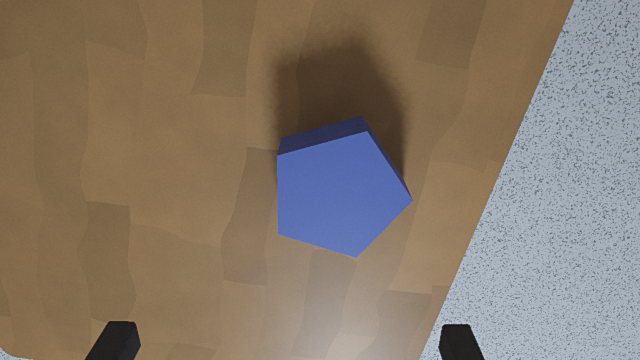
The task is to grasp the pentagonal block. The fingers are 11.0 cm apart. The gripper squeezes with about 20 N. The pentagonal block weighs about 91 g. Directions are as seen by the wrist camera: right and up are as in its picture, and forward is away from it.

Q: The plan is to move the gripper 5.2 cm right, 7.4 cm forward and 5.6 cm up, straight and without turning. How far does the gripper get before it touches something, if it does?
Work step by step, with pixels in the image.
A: Path of the gripper's tip: [289, 335] to [394, 181]
Height above the table: 10.9 cm to 1.8 cm
After 9.7 cm, a finger hits the pentagonal block at [282, 199].
Answer: About 9.7 cm

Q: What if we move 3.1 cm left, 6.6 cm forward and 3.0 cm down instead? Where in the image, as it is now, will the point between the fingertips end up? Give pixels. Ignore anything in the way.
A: [238, 345]

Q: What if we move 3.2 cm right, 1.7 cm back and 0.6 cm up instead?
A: [383, 336]

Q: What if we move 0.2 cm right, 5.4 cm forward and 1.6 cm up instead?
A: [301, 262]

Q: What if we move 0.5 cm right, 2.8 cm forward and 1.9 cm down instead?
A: [306, 353]

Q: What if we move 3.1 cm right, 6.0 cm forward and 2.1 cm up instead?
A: [359, 250]

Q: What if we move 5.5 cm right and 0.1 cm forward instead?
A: [440, 334]
